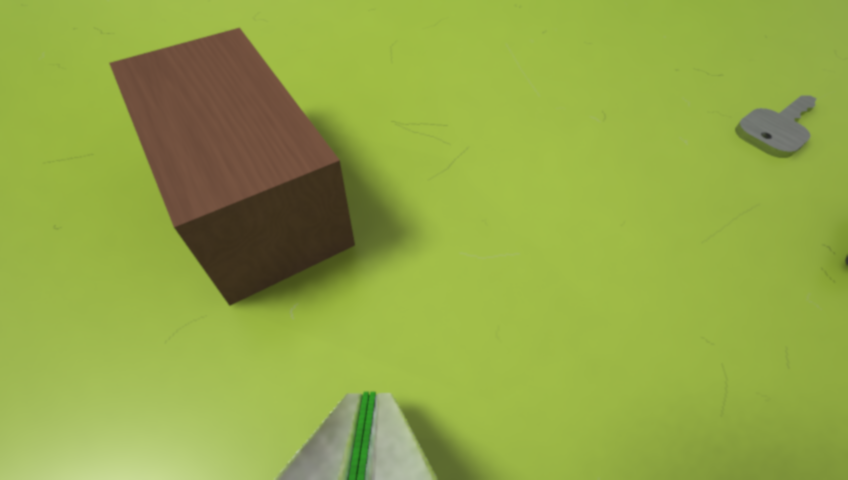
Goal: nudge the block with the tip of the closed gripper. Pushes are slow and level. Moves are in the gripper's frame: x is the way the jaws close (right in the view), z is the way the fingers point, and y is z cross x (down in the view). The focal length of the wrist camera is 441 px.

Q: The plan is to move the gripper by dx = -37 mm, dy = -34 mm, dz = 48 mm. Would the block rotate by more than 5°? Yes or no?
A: No

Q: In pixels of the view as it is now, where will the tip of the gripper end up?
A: (260, 207)

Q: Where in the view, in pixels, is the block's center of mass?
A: (235, 156)

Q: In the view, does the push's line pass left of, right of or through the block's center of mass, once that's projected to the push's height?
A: Through it
